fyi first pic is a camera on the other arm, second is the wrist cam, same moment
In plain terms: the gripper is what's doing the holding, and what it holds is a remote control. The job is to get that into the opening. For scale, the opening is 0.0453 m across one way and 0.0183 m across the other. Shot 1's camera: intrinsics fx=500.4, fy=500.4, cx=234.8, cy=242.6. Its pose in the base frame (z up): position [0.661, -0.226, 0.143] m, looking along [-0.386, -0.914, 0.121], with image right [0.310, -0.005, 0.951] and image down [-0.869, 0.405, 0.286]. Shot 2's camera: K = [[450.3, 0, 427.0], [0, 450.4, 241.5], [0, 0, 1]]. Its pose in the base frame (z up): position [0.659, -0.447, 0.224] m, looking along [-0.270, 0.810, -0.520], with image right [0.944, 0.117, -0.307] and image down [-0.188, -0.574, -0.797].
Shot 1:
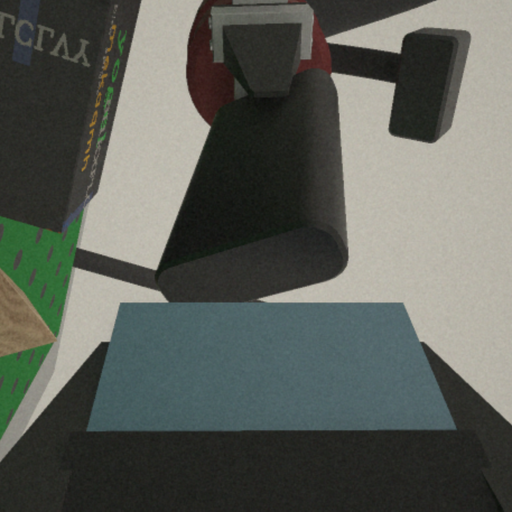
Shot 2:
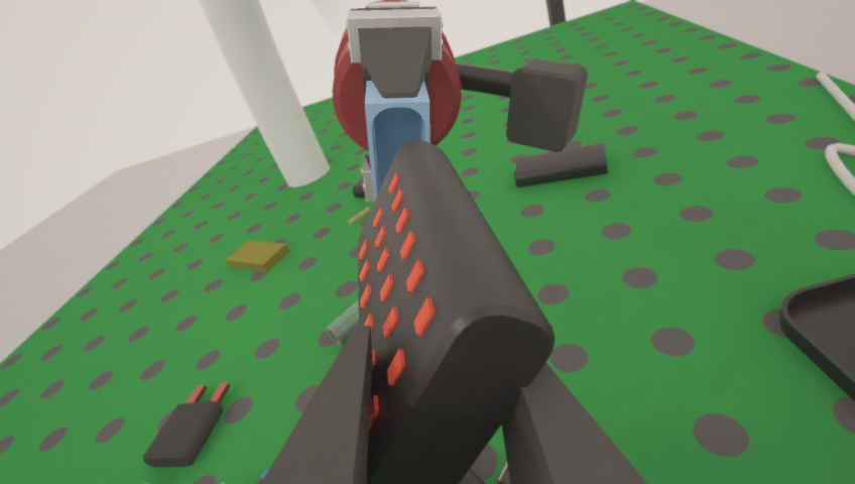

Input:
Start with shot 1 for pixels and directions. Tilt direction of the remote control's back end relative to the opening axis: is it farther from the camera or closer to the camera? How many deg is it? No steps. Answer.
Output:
closer, 3 degrees

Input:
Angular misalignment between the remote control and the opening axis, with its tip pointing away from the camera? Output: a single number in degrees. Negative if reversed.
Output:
3

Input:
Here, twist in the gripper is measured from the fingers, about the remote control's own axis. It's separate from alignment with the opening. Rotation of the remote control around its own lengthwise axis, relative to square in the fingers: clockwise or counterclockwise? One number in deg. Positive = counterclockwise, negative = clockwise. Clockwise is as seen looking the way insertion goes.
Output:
-24

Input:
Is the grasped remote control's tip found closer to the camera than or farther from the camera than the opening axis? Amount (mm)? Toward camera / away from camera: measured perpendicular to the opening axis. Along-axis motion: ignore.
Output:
0 mm

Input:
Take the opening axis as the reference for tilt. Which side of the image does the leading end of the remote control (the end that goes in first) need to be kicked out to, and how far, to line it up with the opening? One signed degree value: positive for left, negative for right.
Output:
-8°

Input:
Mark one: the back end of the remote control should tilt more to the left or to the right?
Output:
left

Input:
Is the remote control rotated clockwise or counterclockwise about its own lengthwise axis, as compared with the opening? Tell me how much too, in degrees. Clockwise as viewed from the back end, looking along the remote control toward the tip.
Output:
clockwise, 27 degrees
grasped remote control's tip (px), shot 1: [246, 274]
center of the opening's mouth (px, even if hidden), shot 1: [259, 346]
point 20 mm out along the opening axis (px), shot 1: [255, 276]
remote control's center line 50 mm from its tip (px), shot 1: [265, 160]
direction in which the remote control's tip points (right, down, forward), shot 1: [-0.13, 0.62, -0.77]
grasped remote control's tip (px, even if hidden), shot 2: [401, 205]
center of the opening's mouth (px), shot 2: [400, 169]
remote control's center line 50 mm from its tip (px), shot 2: [422, 291]
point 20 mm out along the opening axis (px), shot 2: [402, 197]
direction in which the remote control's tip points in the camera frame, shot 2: [-0.15, -0.46, 0.87]
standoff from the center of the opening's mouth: 21 mm
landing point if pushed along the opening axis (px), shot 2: [399, 174]
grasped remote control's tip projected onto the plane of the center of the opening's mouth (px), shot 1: [249, 348]
